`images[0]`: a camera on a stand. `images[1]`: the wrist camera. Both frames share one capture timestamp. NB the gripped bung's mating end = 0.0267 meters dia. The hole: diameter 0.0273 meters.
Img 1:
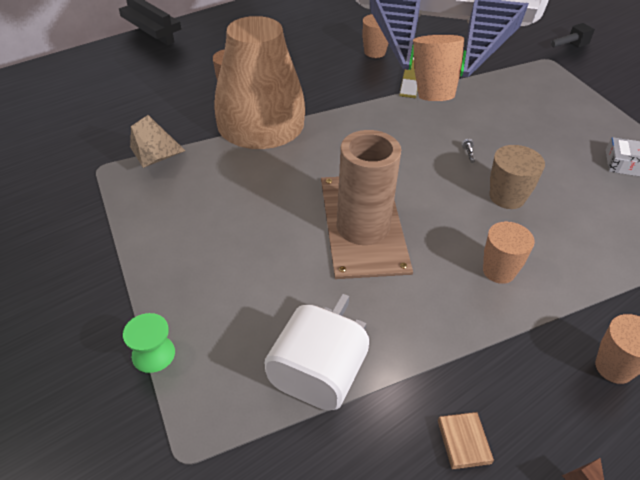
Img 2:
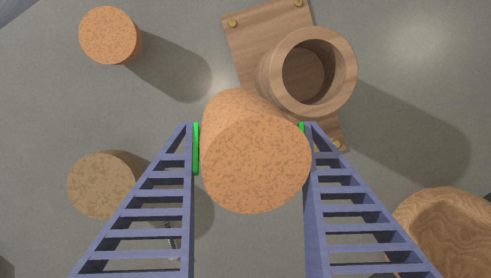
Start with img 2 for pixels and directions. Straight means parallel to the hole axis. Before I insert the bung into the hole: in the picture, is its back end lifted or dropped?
Dropped
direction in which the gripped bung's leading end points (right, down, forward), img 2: [-0.21, -0.43, 0.88]
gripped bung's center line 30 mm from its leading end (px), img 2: [255, 162]
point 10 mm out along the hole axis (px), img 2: [320, 71]
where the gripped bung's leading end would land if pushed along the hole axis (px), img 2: [231, 112]
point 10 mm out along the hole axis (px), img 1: [372, 134]
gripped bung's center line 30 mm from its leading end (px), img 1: [438, 43]
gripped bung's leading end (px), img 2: [234, 118]
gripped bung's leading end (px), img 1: [436, 96]
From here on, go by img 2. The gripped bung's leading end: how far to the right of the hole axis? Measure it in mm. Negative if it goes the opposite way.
-34.4
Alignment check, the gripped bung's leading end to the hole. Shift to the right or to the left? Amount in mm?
right, 34.4 mm
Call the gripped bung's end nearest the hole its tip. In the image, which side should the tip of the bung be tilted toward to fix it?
Right
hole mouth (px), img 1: [371, 147]
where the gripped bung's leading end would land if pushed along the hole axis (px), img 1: [428, 139]
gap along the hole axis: 31.6 mm
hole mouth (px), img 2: [314, 72]
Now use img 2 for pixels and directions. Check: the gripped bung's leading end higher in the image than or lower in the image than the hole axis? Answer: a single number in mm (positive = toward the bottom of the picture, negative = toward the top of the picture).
16.3
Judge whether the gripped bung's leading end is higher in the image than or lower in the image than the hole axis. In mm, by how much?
lower, 16.3 mm
